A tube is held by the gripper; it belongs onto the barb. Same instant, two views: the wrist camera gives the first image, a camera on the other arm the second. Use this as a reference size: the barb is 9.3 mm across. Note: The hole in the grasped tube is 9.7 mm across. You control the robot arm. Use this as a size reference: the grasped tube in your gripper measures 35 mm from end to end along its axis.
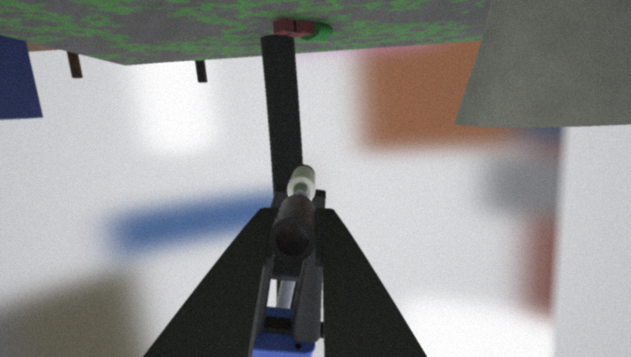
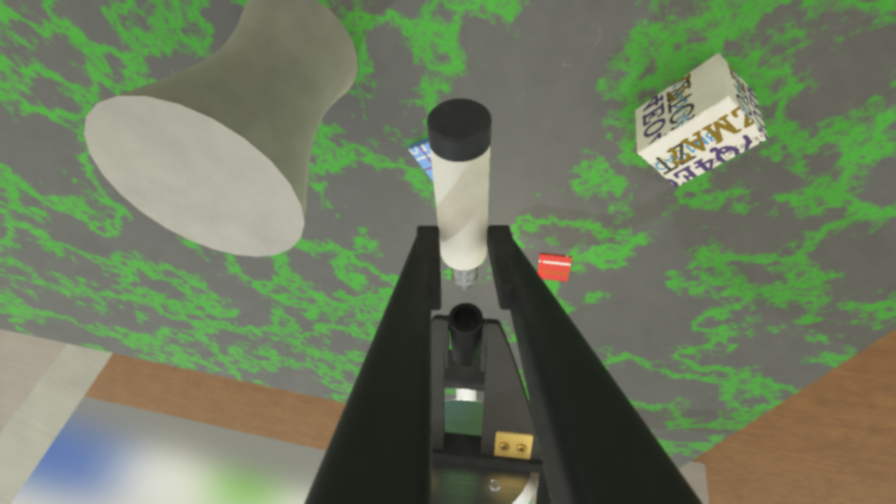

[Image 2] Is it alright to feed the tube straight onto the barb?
Yes. It's lined up and straight, so push it straight on.

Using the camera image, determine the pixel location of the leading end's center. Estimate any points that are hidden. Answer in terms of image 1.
[297, 211]

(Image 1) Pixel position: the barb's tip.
[299, 197]

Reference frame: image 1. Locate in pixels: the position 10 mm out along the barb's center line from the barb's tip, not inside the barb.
[299, 201]

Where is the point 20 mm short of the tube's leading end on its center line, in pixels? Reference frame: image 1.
[294, 225]

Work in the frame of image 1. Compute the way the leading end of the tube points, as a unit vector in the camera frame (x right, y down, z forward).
[-0.01, -0.15, 0.99]

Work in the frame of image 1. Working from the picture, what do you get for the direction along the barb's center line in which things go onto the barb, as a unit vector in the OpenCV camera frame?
[-0.01, -0.15, 0.99]

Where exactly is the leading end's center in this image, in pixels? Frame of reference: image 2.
[465, 317]

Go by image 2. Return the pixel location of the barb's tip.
[464, 281]

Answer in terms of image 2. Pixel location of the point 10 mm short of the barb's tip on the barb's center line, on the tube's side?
[465, 295]

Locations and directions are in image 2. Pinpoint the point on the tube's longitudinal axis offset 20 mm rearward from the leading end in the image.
[466, 338]

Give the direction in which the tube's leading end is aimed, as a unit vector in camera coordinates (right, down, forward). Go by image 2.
[-0.05, -0.57, -0.82]

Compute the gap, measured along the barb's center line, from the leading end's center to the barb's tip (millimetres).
28.3

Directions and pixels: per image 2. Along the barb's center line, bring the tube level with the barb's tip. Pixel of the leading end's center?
[464, 281]

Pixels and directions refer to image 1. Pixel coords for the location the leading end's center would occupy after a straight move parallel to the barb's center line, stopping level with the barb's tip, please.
[300, 197]
